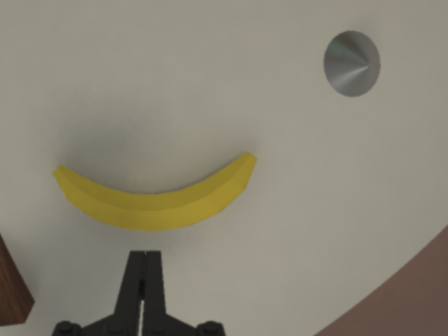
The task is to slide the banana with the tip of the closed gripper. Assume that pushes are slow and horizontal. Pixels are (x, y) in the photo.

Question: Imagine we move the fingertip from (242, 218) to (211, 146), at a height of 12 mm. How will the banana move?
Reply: It slides, and turns counterclockwise by about 35° (seen from above).
